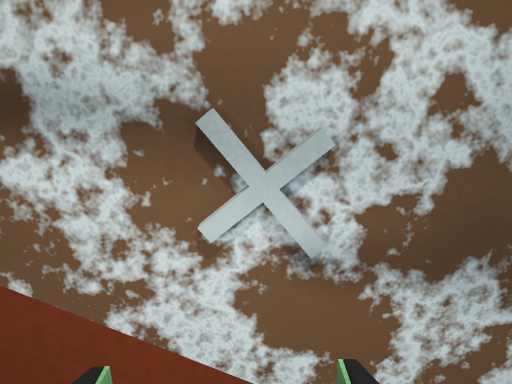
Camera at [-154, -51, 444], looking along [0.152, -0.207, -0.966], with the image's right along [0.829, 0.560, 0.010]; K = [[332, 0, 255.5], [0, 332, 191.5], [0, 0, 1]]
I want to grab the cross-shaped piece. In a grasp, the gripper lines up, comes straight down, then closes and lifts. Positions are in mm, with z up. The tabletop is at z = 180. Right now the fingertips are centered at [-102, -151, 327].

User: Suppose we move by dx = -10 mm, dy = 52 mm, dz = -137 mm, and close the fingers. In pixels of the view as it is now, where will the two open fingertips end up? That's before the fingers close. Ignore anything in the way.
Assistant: [203, 188] and [324, 185]

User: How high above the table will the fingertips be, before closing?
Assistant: 9 mm

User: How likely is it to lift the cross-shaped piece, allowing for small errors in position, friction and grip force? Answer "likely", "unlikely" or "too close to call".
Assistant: too close to call
